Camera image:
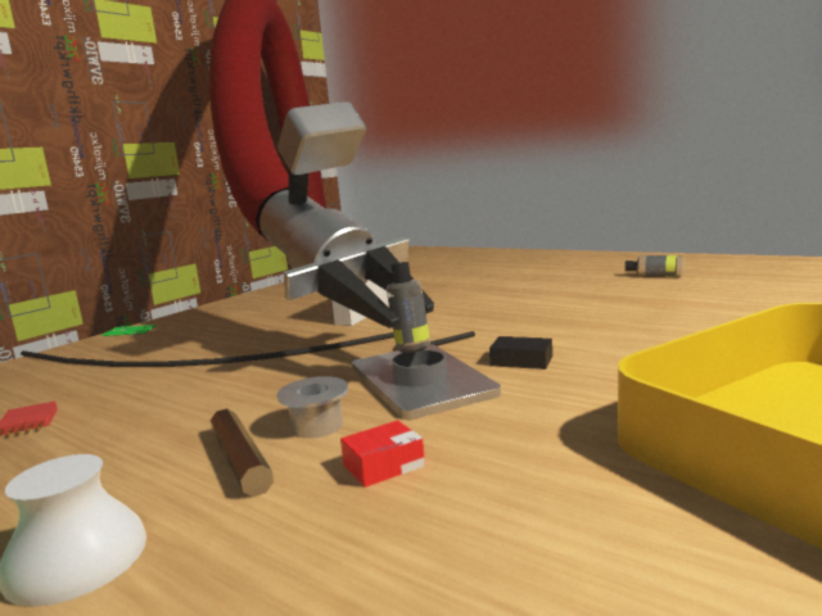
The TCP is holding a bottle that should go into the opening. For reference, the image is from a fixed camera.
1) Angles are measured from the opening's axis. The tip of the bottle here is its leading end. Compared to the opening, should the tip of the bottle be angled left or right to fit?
Left.
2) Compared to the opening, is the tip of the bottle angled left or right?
Right.
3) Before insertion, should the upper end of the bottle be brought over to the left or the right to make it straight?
right
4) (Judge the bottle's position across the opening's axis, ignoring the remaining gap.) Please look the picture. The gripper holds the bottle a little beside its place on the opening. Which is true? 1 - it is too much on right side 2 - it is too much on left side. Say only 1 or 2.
2
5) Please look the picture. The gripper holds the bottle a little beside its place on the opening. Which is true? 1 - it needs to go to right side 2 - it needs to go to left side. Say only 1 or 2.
1
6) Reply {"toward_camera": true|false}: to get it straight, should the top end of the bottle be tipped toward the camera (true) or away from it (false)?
{"toward_camera": true}
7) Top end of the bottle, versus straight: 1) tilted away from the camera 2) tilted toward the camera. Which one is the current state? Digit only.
1
